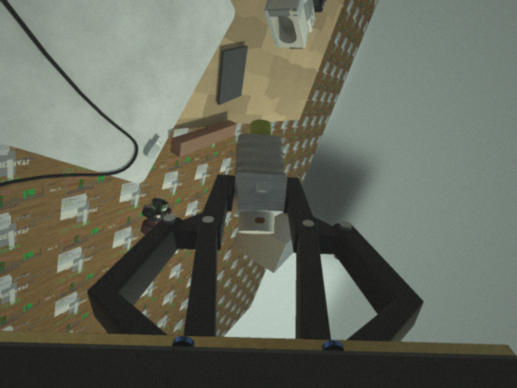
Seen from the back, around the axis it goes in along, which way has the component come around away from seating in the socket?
Clockwise
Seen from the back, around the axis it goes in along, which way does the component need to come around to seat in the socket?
Counterclockwise
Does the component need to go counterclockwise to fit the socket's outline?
Yes
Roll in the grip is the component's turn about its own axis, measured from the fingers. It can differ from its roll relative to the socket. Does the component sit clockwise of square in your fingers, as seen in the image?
Yes
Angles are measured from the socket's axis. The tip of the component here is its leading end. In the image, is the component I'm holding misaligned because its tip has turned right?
No
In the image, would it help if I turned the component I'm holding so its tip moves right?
Yes
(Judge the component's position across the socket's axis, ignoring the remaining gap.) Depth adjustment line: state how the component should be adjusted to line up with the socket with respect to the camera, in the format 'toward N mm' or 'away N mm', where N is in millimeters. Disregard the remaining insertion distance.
toward 1.7 mm
